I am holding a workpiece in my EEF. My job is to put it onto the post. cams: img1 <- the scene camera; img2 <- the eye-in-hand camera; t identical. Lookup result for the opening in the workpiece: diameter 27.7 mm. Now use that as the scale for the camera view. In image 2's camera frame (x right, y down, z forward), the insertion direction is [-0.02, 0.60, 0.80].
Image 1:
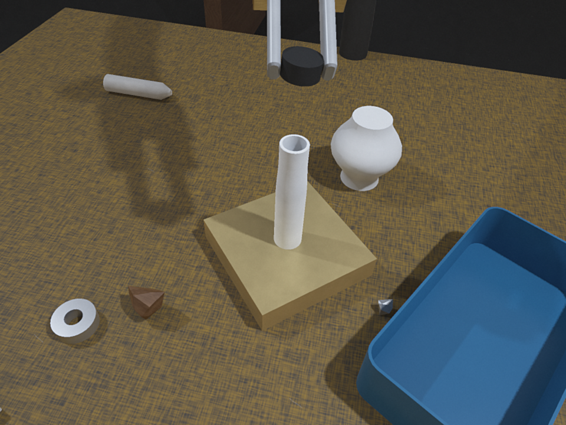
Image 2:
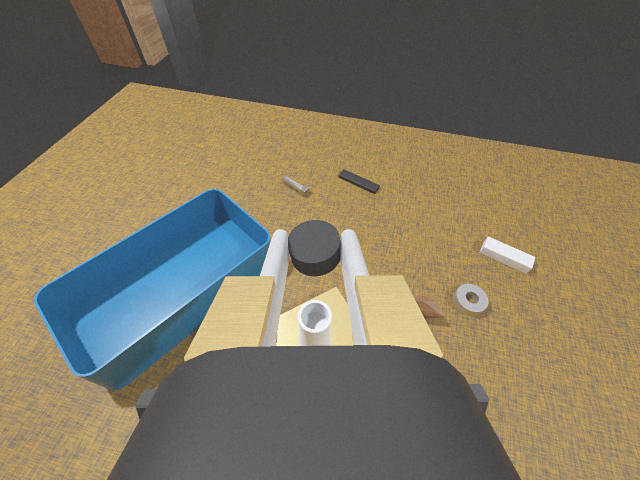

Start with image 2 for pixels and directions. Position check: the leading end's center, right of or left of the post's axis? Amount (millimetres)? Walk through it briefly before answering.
Leading end at (316, 254), post at (314, 315)
Gap along the axis ≈ 70.6 mm
Pushed straight on, it lands at (315, 304)
Its miss has a component of 0.8 px right
Scale that way ≈ 1.28 px/mm
Offset = 0.8 / 1.28 = 0.6 mm
=> right, 0.6 mm
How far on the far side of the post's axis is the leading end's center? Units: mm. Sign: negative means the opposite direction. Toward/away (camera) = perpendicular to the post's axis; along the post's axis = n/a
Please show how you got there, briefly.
Image 2: leading end at (316, 254), post at (314, 315)
Image 1: leading end at (299, 75), post at (294, 143)
Let g be the gap along the axis, d the offset away from image 2's camera, and s the offset to the right in image 2
s ≈ 0.7 mm
In image 2 it looks 36.1 mm out along the axis: 0.39 g + 0.92 d = 36.1
In image 1 it looks 49.8 mm out along the axis: 0.79 g - 0.61 d - 0.06 s = 49.8
Solving: g = 70.4 mm, d = 9.4 mm
=> 9.4
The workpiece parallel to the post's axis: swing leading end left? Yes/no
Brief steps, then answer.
Leading end at (316, 254)
10 mm back along its center line: (314, 245)
If it were straight, that would be at (316, 245)
The difference has a component of 1.7 px left
At about 1.7 px/mm, that's 1.7 / 1.7 = 1.0 mm
Its tail end leans asin(1.0 / 10) = 6° that way, so its leading end points right
=> yes
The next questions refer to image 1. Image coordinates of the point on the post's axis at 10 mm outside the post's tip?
(295, 134)
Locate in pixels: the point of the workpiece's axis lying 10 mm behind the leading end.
(302, 63)
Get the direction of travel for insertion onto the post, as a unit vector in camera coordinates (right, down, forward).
[-0.04, 0.69, 0.72]
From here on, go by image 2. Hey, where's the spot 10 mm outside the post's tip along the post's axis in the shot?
(314, 310)
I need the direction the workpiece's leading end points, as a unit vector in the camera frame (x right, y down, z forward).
[0.08, 0.60, 0.79]
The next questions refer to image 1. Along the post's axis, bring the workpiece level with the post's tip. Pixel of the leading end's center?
(294, 150)
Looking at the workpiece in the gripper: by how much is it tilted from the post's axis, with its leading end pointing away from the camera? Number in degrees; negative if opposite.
0
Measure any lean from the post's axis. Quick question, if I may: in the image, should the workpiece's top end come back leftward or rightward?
It should come back 6° leftward.
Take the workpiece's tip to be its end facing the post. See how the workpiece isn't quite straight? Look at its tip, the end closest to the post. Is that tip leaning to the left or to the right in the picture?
Left
